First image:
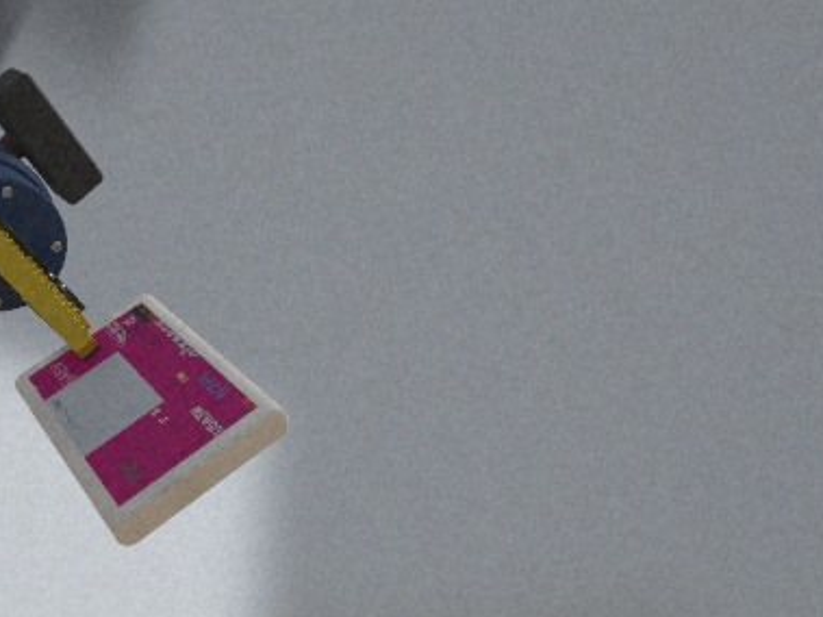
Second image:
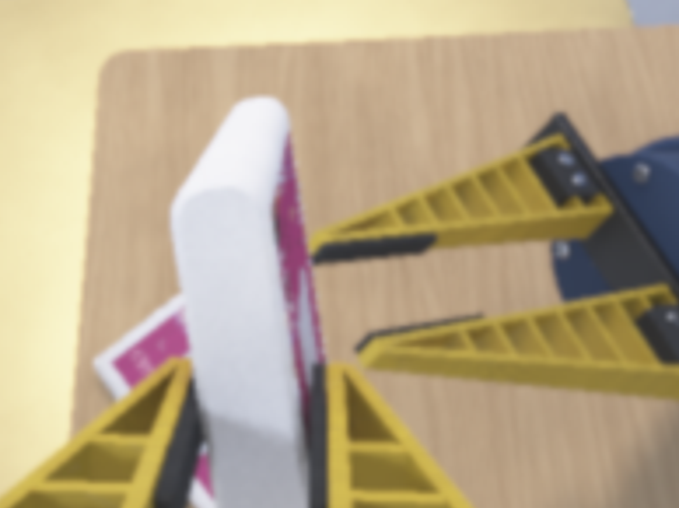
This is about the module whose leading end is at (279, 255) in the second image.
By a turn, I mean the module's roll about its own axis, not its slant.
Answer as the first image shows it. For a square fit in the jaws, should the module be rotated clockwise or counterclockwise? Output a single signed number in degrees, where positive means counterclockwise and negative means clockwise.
11
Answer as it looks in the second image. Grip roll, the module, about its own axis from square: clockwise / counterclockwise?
counterclockwise
